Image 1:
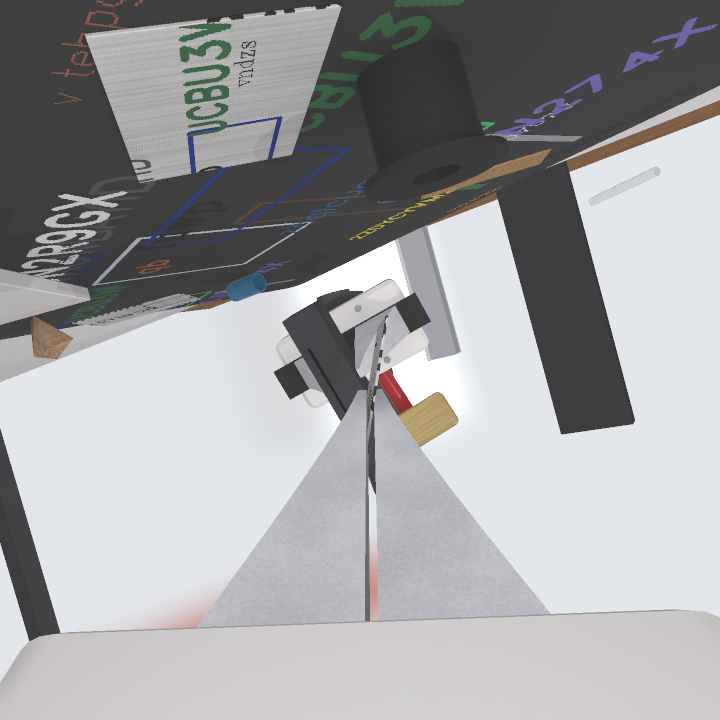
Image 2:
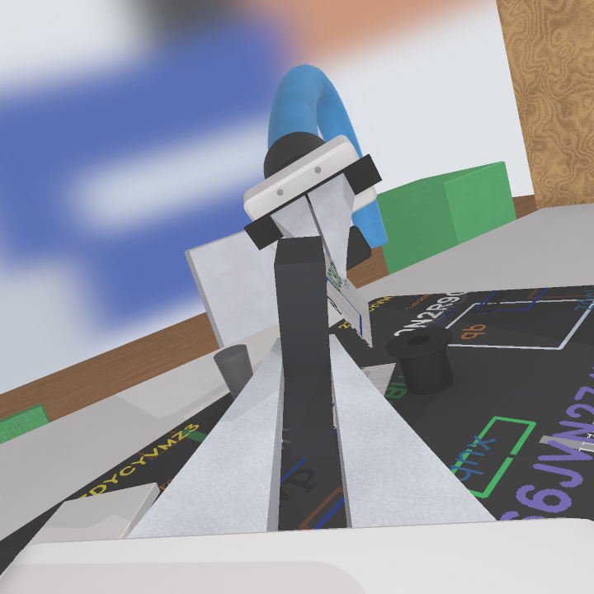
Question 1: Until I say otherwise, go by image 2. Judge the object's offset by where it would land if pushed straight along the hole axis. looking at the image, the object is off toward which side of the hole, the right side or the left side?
the right side

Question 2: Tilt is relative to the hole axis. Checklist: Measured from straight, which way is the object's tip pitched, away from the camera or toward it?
The tip is pitched 8° toward the camera.

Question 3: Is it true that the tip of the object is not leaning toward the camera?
No

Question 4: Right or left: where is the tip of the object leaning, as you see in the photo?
left
